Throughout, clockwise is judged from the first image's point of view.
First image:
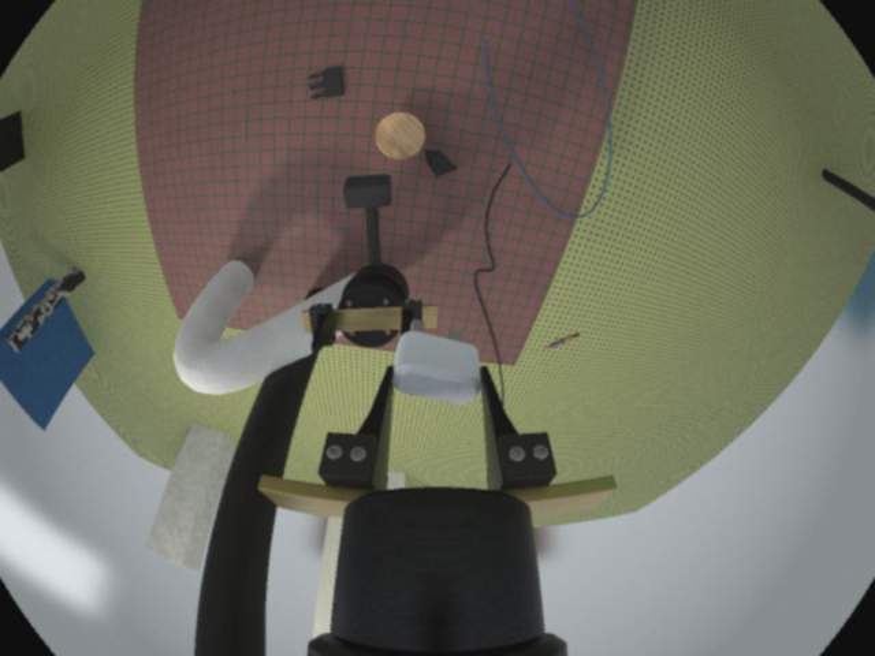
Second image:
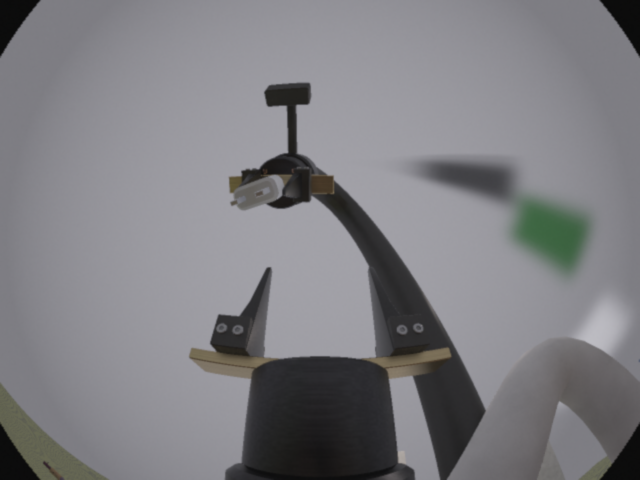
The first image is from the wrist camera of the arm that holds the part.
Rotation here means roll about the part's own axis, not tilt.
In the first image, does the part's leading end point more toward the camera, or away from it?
away

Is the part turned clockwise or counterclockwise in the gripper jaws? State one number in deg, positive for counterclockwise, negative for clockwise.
-18
